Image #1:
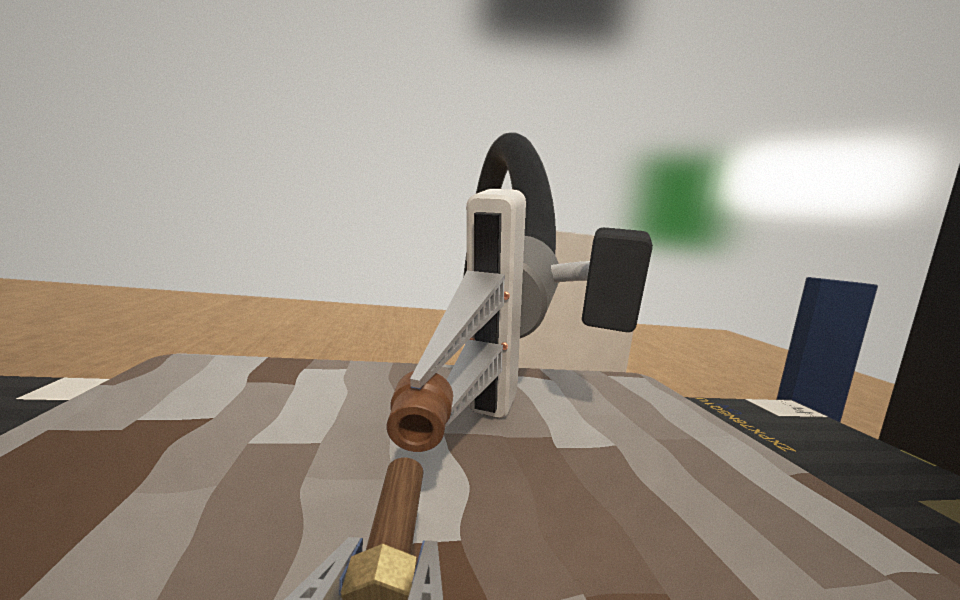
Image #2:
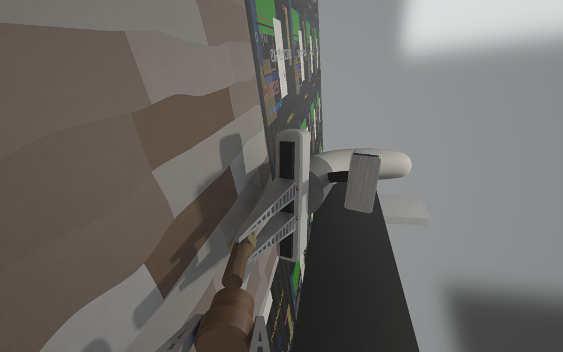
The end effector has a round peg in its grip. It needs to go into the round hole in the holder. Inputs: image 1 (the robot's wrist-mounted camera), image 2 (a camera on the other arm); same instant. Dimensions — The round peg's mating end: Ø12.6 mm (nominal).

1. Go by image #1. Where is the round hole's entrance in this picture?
(415, 430)
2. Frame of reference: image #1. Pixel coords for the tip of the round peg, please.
(405, 471)
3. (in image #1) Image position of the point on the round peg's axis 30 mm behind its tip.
(387, 555)
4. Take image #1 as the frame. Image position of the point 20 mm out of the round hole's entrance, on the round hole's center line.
(404, 470)
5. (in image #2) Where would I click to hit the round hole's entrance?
(233, 303)
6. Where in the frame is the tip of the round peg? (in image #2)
(232, 282)
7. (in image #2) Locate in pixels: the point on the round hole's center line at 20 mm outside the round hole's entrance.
(240, 276)
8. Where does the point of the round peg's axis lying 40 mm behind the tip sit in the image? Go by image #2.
(243, 242)
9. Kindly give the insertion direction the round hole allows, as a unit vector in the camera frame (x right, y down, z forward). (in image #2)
[-0.01, 0.29, -0.96]
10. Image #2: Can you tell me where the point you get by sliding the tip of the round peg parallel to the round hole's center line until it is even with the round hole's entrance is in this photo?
(225, 304)
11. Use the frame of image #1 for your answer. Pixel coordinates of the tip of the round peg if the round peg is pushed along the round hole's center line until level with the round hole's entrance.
(413, 439)
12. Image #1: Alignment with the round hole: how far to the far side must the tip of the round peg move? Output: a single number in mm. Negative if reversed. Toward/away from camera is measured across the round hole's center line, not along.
-4
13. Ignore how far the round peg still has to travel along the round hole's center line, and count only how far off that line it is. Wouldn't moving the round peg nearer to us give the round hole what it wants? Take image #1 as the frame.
Yes
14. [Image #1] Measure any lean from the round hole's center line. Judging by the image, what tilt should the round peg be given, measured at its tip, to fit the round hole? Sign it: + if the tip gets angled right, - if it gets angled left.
2°
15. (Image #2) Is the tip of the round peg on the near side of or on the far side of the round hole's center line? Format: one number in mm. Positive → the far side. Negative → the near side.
2
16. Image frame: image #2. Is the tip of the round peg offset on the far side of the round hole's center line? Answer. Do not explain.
Yes
